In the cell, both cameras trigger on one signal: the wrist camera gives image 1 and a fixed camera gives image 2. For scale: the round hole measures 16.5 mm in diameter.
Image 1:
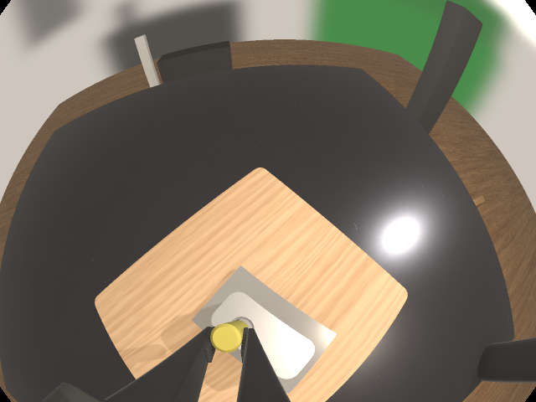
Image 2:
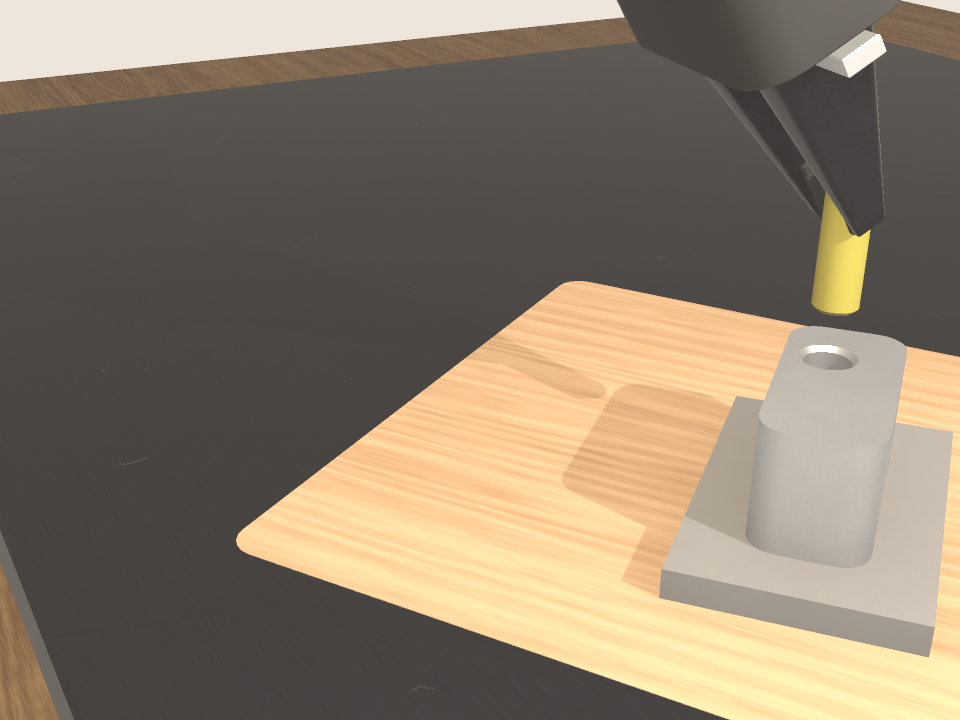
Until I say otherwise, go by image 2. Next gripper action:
It's lined up and straight, so push it straight in.
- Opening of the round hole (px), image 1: [241, 328]
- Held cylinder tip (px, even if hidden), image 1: [238, 330]
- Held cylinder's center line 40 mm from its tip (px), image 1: [228, 336]
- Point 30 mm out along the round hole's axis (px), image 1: [236, 331]
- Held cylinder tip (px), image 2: [834, 308]
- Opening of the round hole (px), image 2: [828, 357]
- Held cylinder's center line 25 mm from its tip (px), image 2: [844, 238]
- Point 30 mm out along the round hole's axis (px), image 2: [839, 275]
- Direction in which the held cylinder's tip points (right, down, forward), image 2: [-0.01, 0.90, 0.43]
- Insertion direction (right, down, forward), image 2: [-0.01, 0.90, 0.43]
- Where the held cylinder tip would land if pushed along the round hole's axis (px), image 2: [828, 357]
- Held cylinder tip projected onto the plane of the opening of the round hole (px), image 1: [241, 328]

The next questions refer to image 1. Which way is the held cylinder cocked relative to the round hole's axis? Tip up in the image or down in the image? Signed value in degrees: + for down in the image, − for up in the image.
0
